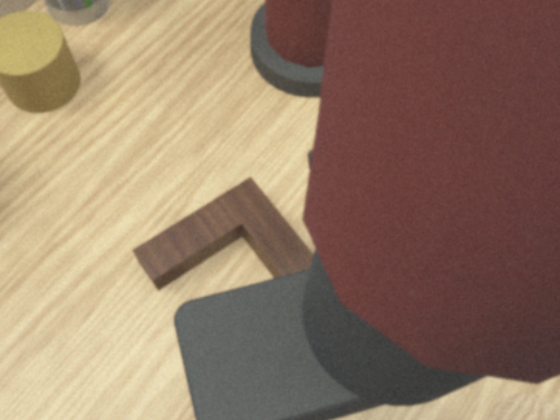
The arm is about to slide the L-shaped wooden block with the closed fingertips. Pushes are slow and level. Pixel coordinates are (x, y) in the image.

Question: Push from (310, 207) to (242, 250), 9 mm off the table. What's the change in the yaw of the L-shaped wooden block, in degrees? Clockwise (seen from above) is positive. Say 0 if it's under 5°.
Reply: 0

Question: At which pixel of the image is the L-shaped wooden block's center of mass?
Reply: (244, 247)

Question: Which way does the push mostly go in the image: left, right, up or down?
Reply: left
